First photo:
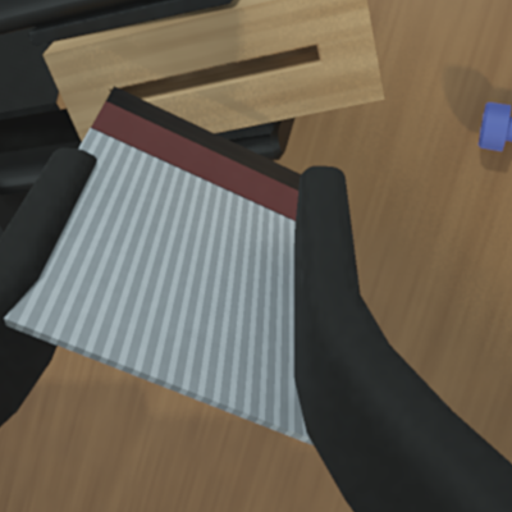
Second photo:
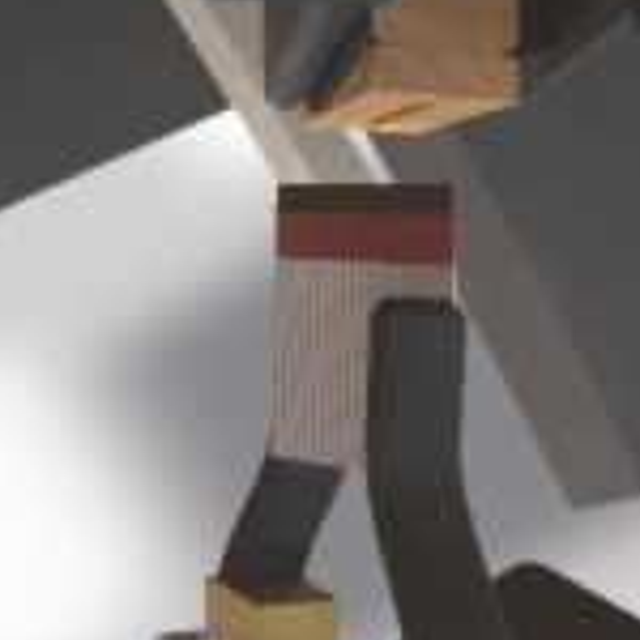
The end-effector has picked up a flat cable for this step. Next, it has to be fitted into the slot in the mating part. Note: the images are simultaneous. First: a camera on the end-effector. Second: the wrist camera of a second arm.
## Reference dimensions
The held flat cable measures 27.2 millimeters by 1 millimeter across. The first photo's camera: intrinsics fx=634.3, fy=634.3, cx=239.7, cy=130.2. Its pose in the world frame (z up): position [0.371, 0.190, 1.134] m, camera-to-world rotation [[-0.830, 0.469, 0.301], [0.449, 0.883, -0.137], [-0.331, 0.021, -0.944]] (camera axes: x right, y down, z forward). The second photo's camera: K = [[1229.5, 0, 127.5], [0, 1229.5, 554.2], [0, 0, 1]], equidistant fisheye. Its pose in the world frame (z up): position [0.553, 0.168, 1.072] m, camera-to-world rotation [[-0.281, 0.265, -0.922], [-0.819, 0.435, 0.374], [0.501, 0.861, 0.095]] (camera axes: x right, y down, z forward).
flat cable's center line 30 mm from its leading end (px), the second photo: (356, 419)
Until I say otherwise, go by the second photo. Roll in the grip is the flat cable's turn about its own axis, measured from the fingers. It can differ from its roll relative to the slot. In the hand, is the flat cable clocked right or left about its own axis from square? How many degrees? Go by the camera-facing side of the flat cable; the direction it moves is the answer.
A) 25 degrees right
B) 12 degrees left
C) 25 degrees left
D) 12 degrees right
A
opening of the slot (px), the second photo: (396, 115)
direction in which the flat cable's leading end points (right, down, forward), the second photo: [0.01, -0.97, -0.25]
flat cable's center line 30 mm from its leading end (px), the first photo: (173, 318)
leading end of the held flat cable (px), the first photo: (213, 136)
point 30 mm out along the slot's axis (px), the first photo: (177, 214)
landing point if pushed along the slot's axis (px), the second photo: (365, 112)
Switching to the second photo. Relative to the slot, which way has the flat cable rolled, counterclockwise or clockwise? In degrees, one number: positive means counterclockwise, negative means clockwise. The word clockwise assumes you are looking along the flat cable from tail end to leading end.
-42
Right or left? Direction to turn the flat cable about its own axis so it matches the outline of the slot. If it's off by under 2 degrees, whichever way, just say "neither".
left
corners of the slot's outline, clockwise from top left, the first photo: (111, 90), (316, 45), (320, 62), (117, 106)
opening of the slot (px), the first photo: (213, 76)
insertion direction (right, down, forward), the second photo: [0.01, -0.97, -0.25]
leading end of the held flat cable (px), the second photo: (364, 183)
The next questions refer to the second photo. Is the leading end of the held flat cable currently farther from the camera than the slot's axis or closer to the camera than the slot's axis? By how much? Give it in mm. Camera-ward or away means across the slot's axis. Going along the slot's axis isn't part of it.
closer, 1 mm
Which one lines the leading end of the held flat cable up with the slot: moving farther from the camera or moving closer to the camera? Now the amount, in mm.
farther, 1 mm
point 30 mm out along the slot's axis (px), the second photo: (389, 350)
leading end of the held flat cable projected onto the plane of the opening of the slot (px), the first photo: (220, 103)
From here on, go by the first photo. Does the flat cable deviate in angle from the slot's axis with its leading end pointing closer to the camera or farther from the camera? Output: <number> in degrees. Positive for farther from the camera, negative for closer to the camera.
0
